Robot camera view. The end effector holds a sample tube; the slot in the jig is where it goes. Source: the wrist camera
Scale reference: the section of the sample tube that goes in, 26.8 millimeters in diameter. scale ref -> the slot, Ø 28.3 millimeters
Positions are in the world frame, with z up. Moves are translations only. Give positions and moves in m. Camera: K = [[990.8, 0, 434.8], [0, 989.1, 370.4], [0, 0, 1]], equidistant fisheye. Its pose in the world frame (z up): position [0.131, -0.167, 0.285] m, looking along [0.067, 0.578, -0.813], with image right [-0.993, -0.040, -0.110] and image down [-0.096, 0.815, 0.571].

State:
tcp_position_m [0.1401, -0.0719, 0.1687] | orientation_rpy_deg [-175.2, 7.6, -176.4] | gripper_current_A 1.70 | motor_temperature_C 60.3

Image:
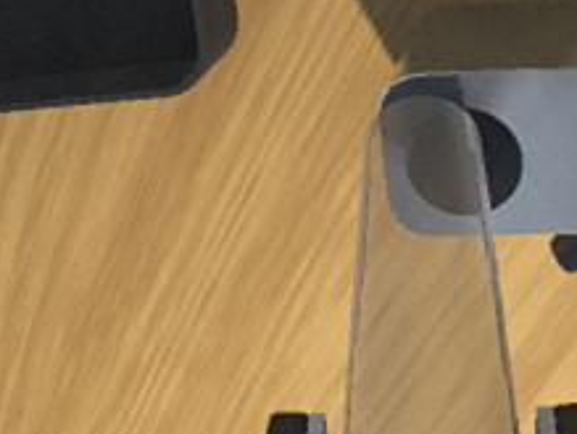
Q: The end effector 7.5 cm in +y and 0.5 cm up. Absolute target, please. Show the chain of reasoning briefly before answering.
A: Now at [0.1401, -0.0719, 0.1687]
Move by [0.0000, 0.0750, 0.0050]
x: 0.1401 + 0.0000 = 0.1401
y: -0.0719 + 0.0750 = 0.0031
z: 0.1687 + 0.0050 = 0.1737
Answer: [0.1401, 0.0031, 0.1737]
